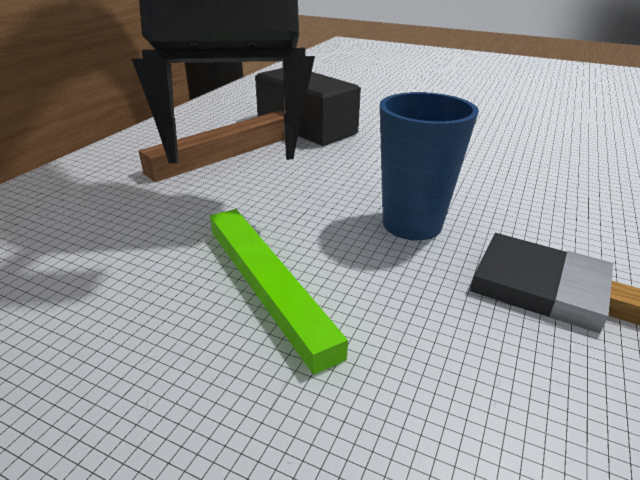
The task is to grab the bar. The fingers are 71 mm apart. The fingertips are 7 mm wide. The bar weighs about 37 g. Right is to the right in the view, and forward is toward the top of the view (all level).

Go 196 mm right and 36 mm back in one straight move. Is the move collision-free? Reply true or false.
false
